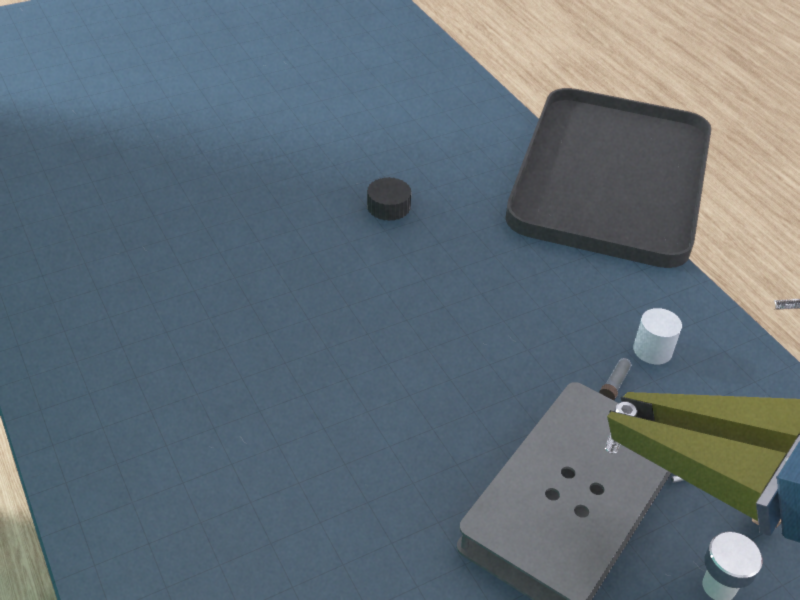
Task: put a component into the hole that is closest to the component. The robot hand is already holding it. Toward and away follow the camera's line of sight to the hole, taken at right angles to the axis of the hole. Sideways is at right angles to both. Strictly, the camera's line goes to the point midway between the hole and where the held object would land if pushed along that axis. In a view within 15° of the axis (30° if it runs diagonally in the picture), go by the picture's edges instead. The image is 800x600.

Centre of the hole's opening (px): [596, 488]
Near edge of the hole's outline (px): [595, 494]
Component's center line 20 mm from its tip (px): [619, 428]
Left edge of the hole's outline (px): [589, 486]
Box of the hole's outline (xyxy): [589, 482, 604, 495]
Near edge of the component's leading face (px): [610, 453]
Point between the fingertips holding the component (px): [617, 415]
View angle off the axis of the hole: 37 degrees
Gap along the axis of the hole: 42.8 mm
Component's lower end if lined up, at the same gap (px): [609, 447]
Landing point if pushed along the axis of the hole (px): [598, 489]

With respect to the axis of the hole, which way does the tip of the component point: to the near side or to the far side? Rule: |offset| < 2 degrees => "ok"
ok

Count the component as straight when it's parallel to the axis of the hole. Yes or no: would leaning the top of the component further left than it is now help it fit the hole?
yes

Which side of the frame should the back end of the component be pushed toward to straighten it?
Left

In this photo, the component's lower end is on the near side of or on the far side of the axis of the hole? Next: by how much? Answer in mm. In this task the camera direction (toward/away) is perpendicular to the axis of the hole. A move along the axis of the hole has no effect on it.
0.3 mm to the near side
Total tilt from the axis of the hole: 3 degrees
